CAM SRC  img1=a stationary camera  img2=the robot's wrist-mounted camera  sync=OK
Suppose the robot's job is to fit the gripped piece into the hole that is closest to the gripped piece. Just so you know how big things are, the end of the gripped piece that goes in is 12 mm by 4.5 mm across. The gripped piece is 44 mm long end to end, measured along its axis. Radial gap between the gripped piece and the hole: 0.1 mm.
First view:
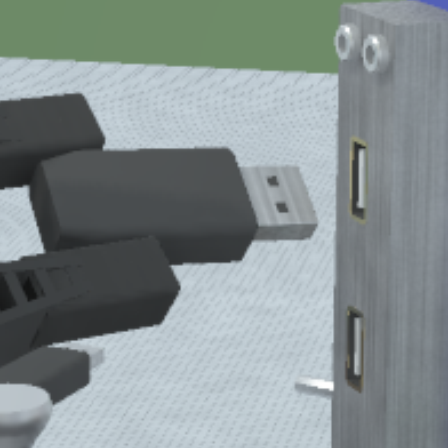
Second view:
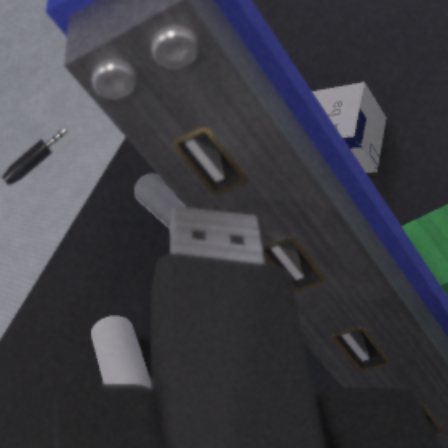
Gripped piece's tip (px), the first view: [304, 201]
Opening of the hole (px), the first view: [358, 180]
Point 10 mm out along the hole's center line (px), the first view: [302, 186]
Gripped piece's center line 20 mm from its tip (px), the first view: [189, 205]
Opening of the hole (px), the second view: [210, 162]
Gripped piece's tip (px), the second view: [212, 220]
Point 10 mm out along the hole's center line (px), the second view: [217, 209]
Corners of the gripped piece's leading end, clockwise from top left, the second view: [173, 205], [257, 214], [250, 236], [169, 226]
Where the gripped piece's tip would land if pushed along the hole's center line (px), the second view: [207, 181]
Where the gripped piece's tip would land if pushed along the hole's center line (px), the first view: [351, 196]

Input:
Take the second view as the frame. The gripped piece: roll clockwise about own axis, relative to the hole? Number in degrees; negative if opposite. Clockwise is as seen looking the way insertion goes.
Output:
-52

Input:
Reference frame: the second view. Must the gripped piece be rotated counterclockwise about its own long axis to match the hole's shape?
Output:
No

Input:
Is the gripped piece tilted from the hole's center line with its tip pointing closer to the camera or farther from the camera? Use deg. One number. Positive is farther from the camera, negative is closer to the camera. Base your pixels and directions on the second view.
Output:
4

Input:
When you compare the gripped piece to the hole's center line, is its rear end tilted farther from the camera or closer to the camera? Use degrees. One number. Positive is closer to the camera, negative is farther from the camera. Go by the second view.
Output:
4

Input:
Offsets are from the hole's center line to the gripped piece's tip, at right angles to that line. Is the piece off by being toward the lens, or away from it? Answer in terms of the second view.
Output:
Away from the lens, 4.1 mm.

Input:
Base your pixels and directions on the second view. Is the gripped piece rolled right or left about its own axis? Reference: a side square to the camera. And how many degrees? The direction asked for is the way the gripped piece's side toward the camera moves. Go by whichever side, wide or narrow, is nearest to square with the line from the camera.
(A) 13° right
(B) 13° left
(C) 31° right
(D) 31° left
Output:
A

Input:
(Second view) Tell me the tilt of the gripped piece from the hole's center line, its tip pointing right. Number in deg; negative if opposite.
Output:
1
